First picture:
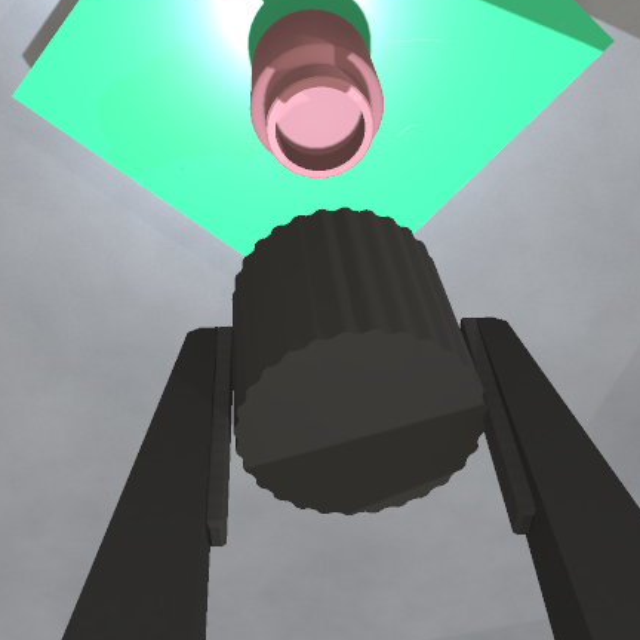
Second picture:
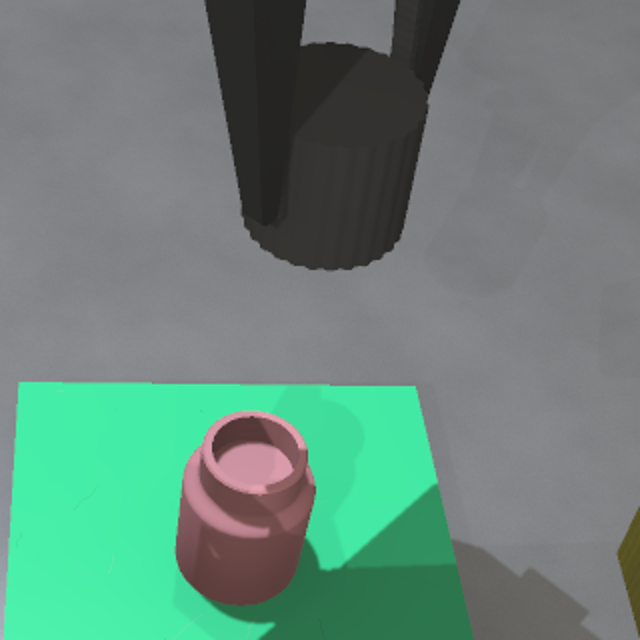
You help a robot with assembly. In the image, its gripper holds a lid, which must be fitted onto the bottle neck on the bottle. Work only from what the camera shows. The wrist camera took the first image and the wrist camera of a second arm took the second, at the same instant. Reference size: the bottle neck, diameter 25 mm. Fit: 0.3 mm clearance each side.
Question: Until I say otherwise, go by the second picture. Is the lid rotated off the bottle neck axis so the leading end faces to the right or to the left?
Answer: right

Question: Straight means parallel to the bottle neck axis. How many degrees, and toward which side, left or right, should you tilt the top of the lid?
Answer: 3 degrees, right

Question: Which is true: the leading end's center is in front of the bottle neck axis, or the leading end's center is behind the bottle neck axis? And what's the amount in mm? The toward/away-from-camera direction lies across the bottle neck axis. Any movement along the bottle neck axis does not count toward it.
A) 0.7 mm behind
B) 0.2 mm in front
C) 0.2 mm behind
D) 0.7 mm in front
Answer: D

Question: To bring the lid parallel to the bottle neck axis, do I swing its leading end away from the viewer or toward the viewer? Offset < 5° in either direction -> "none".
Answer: none
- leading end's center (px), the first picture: [335, 296]
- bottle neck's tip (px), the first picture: [320, 130]
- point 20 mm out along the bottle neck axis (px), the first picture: [325, 167]
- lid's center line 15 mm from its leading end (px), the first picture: [348, 365]
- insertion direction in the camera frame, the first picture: [-0.03, -0.50, 0.86]
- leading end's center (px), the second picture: [322, 215]
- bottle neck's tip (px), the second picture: [255, 450]
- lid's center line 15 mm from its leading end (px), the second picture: [331, 149]
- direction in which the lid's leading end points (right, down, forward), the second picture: [-0.07, 0.64, 0.77]
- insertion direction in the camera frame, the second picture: [-0.12, 0.64, 0.76]
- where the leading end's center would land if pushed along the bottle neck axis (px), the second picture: [274, 455]
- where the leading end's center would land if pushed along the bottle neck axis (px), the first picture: [311, 113]

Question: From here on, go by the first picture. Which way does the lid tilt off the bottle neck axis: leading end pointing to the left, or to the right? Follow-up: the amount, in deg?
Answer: 2° left

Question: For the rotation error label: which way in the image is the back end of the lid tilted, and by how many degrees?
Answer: Right, 2°
